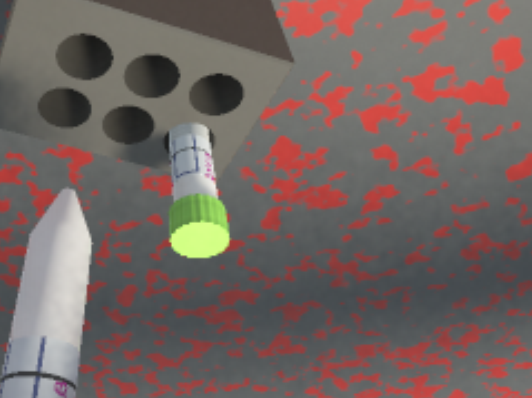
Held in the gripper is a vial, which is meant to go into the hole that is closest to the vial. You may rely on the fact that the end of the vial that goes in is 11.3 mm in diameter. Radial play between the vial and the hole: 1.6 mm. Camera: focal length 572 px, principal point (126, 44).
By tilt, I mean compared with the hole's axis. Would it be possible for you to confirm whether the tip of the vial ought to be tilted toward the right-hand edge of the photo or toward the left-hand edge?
It ought to be tilted toward the left-hand edge.

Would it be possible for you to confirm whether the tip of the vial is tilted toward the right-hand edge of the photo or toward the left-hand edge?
It is tilted toward the right-hand edge.

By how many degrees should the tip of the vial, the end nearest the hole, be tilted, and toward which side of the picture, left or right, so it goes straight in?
2° to the left

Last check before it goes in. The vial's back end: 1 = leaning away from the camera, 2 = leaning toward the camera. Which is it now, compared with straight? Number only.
1

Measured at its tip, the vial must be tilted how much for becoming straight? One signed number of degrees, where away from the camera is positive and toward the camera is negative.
+7°
